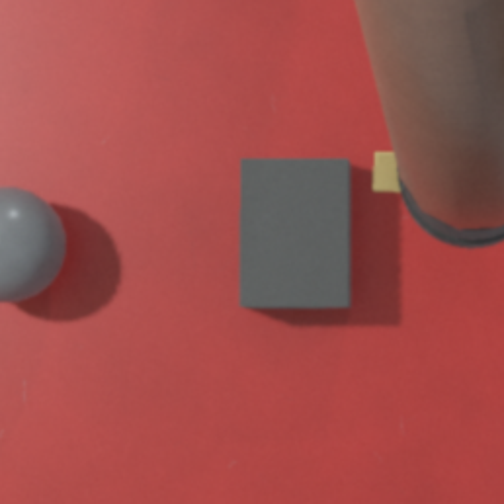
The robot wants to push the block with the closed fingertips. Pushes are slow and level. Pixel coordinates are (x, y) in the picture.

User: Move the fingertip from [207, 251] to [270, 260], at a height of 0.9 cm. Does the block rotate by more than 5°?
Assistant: Yes

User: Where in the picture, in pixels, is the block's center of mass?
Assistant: [296, 234]
